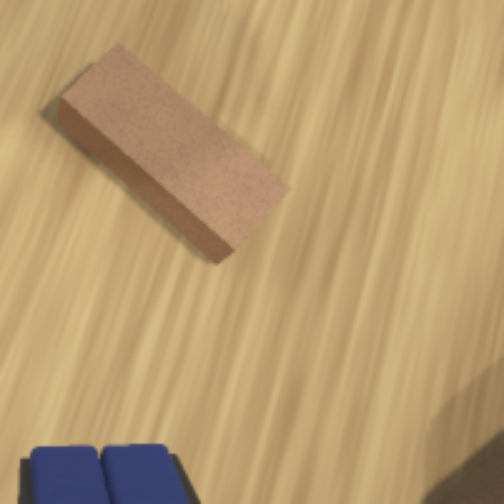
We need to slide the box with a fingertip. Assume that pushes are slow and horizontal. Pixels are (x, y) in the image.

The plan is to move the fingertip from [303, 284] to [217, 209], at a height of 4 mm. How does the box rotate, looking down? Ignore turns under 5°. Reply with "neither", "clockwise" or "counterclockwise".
neither
